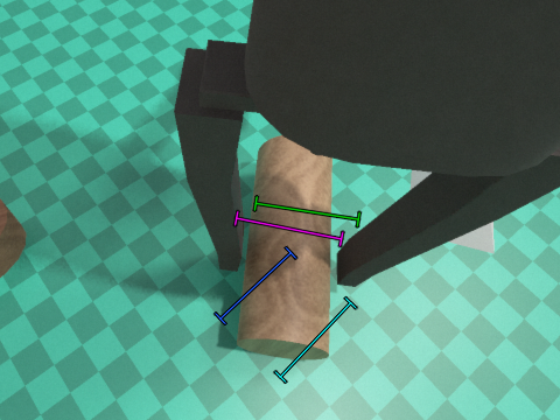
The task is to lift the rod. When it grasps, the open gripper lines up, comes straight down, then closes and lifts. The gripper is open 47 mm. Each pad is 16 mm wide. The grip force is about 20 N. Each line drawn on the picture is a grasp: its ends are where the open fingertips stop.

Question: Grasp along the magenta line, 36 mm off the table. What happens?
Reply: It slips out as the fingers close.
